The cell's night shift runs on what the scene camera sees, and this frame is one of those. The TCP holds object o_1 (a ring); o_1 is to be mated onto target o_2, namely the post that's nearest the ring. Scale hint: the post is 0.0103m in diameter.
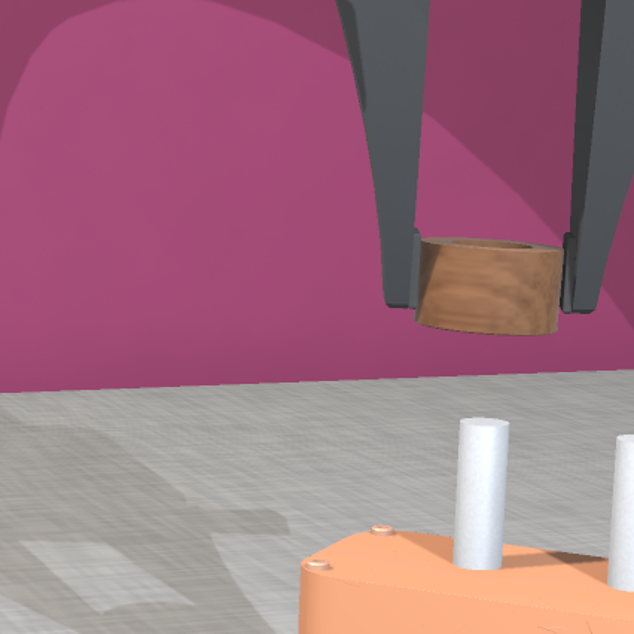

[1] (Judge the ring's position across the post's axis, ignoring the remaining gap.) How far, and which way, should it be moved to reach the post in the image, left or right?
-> 1.0 mm right
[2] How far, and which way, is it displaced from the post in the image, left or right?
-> 1.0 mm left
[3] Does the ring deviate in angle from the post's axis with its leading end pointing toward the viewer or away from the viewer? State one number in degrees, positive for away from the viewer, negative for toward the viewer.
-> -1.2
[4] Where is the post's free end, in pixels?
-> (484, 422)
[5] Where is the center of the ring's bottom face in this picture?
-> (484, 326)
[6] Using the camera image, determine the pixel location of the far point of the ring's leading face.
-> (485, 318)
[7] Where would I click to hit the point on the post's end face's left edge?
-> (460, 420)
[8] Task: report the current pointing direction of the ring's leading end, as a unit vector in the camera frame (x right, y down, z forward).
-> [-0.06, 0.98, 0.17]
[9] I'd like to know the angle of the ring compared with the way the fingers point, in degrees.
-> 7.3
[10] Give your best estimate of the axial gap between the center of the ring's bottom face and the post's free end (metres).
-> 0.0194
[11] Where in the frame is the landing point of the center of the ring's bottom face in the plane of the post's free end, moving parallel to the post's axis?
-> (480, 416)
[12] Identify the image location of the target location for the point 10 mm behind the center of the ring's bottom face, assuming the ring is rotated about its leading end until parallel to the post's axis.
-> (487, 279)
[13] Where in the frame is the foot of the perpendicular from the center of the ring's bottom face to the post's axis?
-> (489, 330)
